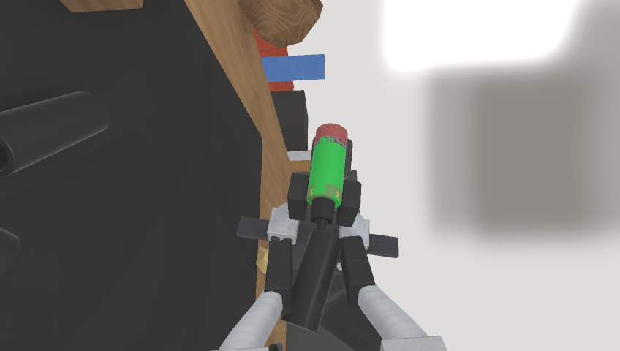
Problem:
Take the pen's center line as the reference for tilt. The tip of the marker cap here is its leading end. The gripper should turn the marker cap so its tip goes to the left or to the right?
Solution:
So the tip goes to the left.
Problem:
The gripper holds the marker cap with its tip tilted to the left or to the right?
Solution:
The tip is tilted to the right.
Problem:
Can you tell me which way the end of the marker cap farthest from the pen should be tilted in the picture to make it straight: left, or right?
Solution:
Right
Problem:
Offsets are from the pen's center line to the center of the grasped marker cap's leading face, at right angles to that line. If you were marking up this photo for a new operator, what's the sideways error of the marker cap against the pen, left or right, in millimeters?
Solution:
Right, 3 mm
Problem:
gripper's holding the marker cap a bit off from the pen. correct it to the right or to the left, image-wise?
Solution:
to the left
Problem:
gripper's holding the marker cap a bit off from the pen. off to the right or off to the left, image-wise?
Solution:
to the right
